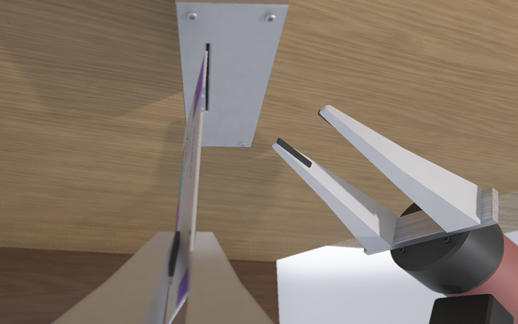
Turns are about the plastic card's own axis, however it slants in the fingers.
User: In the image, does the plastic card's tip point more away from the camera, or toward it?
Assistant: Away
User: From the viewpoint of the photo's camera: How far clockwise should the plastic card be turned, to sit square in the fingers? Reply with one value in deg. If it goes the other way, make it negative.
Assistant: -10
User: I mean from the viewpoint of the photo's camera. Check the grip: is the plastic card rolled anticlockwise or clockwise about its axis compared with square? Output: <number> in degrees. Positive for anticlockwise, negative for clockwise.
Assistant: -10
